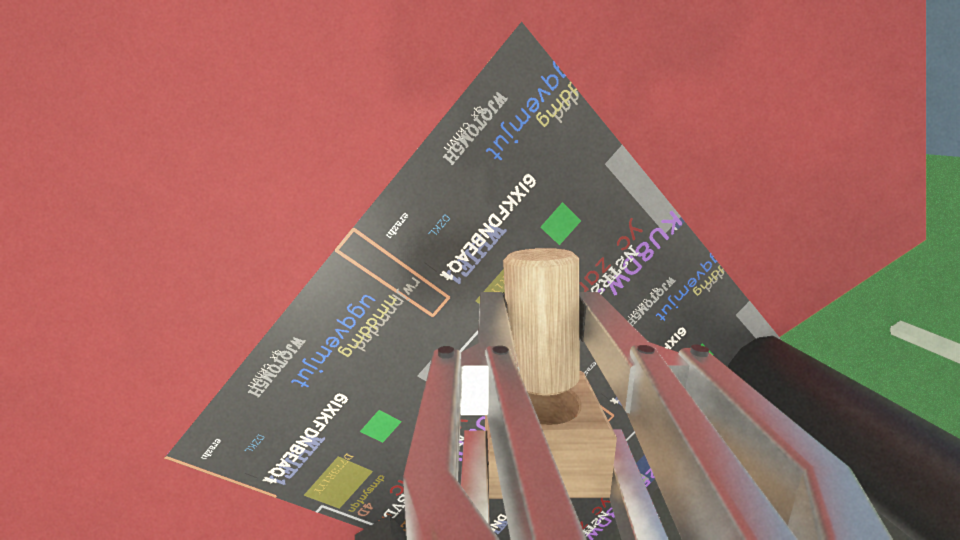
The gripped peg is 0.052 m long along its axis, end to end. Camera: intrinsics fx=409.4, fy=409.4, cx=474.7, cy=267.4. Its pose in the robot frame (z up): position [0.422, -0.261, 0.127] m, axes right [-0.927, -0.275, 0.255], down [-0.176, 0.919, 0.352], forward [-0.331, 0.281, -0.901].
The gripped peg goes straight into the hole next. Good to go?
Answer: No. Swing the gripped peg's tail end 4° to the right and 3° nearer to the camera, pivoting on its tip. Move the gripped peg 1 mm further from the camera. Then guide it straight in.

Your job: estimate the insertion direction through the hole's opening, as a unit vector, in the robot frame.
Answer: [-0.26, 0.96, 0.08]

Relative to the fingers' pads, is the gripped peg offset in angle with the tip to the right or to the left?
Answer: right

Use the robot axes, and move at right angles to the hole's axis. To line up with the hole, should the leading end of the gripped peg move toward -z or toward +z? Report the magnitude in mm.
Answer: 0 mm

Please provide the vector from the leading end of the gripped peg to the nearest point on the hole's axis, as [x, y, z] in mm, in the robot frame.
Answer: [-0.3, 0.0, -0.4]

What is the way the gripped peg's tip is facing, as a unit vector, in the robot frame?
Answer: [-0.30, 0.94, 0.16]

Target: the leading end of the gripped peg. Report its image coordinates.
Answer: (543, 379)

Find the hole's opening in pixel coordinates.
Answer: (542, 400)

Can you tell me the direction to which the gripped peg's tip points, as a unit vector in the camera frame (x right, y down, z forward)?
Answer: [0.06, 0.97, 0.22]

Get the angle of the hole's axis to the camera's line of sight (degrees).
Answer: 56°

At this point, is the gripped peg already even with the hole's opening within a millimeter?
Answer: no

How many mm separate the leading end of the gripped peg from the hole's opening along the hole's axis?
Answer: 10 mm

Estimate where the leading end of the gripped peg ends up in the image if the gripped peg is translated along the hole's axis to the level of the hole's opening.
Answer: (542, 401)

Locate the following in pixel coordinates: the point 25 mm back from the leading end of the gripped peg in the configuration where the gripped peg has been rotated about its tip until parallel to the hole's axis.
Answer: (546, 323)
